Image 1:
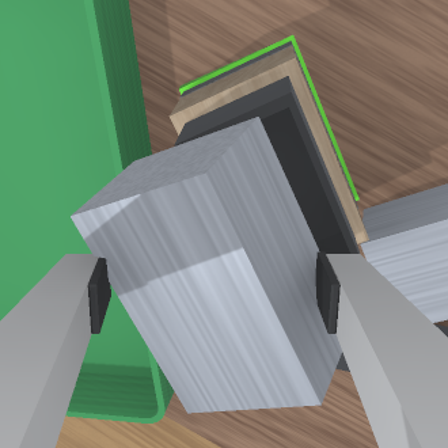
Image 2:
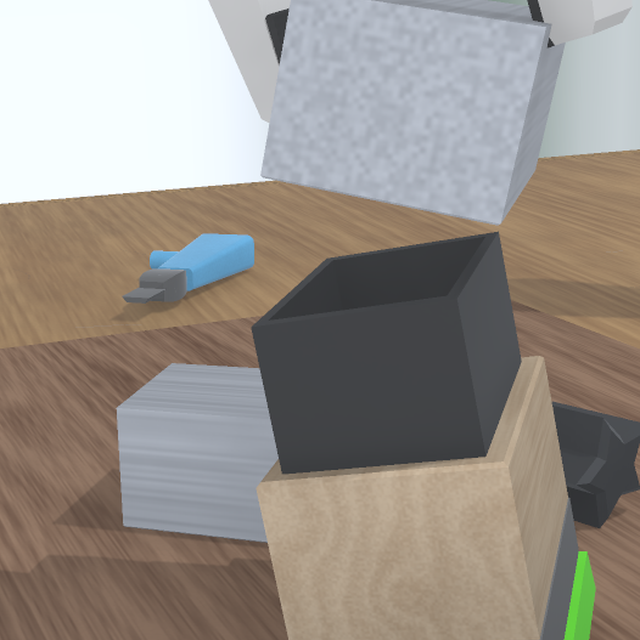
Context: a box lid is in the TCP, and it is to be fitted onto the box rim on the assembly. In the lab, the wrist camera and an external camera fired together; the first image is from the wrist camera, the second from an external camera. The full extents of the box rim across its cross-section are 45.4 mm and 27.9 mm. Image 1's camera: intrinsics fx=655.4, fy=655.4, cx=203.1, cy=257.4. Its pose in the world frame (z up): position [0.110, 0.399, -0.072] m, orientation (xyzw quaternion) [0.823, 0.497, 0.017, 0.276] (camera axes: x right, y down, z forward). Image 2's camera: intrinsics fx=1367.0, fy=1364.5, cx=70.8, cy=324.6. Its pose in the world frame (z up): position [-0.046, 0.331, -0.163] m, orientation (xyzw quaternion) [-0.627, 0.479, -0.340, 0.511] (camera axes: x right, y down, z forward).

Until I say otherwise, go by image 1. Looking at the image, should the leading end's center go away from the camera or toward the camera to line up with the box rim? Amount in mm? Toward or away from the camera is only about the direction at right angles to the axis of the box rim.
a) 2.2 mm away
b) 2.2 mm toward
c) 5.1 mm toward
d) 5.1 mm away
b
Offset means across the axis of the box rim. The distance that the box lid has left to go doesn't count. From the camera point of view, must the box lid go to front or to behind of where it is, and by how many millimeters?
To front, 2.2 mm
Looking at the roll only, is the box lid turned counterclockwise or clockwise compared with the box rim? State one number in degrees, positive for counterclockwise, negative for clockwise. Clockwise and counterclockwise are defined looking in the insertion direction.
0
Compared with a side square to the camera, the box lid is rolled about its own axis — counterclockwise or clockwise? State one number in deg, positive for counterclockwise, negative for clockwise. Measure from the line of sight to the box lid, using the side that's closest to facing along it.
-35
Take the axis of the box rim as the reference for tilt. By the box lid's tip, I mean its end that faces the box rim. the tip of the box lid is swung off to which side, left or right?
right
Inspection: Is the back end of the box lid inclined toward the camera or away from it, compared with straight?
The back end is inclined 10° away from the camera.
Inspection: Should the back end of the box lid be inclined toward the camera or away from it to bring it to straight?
The back end should be inclined 10° toward the camera.
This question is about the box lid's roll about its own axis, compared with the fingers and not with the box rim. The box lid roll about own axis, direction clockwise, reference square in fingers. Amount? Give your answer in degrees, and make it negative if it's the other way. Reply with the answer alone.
-29
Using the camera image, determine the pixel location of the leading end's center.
[243, 242]
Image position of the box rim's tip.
[272, 209]
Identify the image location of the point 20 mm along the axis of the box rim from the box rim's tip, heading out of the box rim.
[273, 244]
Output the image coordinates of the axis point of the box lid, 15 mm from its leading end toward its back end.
[215, 281]
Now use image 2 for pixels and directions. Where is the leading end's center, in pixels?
[408, 174]
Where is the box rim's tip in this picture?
[383, 276]
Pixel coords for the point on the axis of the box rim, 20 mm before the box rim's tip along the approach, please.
[357, 143]
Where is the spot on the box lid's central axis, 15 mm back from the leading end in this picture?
[430, 70]
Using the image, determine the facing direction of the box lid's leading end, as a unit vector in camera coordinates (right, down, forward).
[-0.13, 0.94, 0.31]
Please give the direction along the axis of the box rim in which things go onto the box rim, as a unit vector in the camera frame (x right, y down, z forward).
[0.22, 0.96, 0.17]
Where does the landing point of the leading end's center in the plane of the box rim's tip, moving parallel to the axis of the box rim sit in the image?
[426, 270]
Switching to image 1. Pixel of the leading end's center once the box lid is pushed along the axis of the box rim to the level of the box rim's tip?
[245, 218]
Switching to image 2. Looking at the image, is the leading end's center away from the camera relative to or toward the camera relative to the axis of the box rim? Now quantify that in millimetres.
1.9 mm toward
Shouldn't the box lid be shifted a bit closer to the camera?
No
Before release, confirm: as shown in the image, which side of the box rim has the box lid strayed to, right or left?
Right
